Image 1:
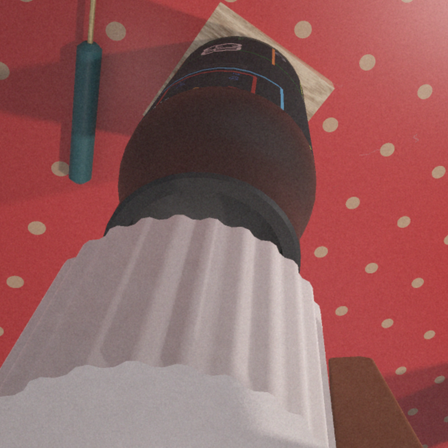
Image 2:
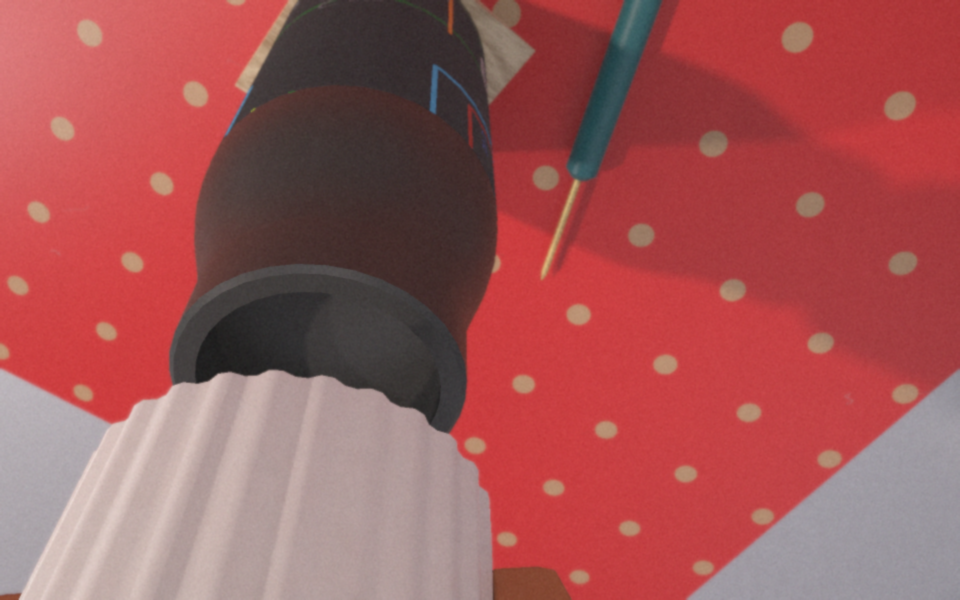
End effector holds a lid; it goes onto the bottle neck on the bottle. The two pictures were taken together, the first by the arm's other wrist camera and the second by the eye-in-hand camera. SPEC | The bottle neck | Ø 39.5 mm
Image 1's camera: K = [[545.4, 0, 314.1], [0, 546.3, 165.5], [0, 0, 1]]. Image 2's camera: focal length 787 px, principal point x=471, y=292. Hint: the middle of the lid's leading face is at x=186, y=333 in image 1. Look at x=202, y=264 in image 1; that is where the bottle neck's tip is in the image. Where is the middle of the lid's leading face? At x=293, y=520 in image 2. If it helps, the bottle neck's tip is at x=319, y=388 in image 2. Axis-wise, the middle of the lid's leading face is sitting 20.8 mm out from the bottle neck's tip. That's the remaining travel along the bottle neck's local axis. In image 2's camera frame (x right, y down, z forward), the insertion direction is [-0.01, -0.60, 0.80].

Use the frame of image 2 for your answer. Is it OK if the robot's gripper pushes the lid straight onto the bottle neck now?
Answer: Yes. It's lined up and straight, so slide it straight on.
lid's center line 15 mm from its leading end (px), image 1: x=170, y=408
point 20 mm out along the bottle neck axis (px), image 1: x=186, y=331
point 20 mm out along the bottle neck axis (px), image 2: x=294, y=512
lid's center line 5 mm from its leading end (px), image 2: x=285, y=558
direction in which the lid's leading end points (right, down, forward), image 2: [-0.01, -0.58, 0.81]
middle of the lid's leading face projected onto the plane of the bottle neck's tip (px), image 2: x=319, y=390
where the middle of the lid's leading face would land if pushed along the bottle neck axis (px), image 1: x=202, y=263

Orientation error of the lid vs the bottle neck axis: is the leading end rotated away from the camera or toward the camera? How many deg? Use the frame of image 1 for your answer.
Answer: toward, 1 degree

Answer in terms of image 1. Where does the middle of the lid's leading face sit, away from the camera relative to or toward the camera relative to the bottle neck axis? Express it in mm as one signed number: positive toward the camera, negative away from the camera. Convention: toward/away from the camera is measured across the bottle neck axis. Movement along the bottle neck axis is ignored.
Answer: 0.3
